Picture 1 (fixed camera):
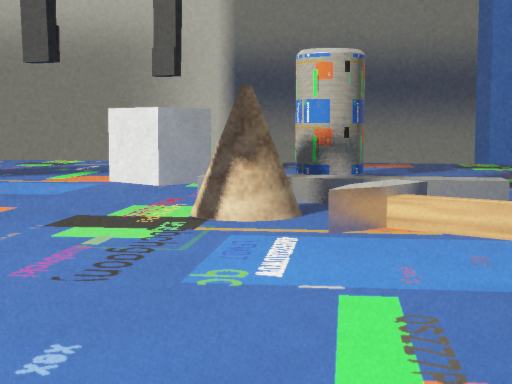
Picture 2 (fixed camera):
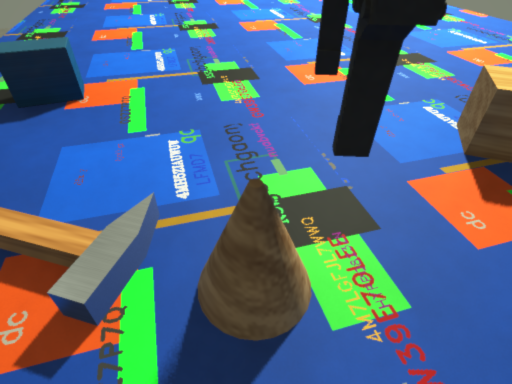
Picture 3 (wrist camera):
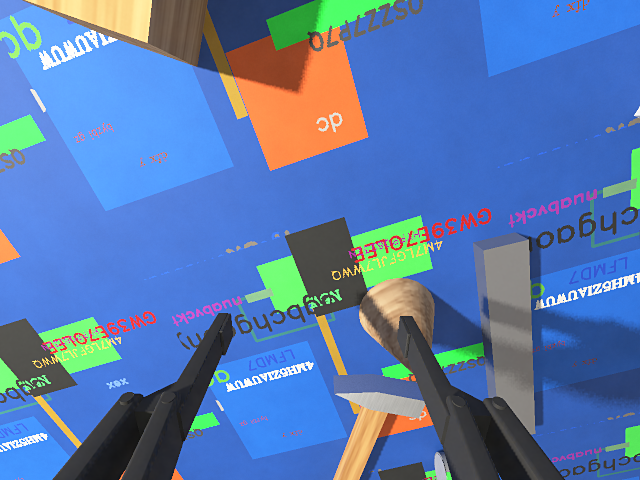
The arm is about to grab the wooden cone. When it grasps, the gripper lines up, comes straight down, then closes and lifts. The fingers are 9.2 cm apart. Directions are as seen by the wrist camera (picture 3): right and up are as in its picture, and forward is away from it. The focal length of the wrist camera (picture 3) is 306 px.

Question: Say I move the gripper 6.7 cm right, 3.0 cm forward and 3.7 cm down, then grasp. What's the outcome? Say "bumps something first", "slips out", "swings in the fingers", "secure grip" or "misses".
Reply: secure grip

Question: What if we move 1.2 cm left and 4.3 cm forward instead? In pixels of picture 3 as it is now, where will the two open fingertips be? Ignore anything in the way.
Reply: (232, 307) and (364, 309)
